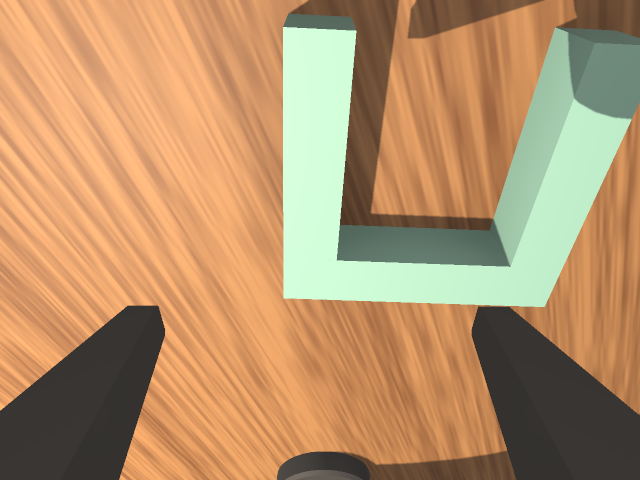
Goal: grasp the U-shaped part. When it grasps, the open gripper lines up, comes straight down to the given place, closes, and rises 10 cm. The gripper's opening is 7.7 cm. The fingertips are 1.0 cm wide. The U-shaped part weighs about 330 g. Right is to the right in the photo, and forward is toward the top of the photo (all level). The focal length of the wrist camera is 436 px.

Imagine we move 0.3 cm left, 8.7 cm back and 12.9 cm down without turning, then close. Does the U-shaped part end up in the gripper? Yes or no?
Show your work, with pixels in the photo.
Open fingertips: (250, 268) and (378, 268)
Their height above the table: 1.1 cm
Way in: a finger hits the U-shaped part at (383, 288).
Answer: No
